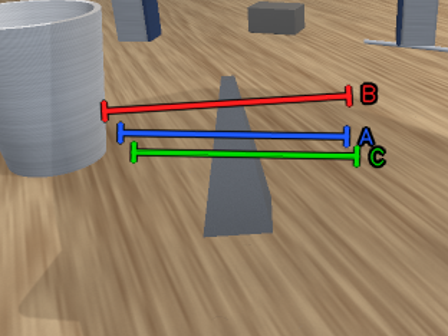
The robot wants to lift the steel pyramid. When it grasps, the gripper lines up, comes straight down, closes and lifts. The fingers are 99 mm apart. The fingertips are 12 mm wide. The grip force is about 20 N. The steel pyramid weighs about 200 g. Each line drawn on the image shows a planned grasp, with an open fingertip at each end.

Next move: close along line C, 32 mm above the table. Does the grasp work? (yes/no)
yes
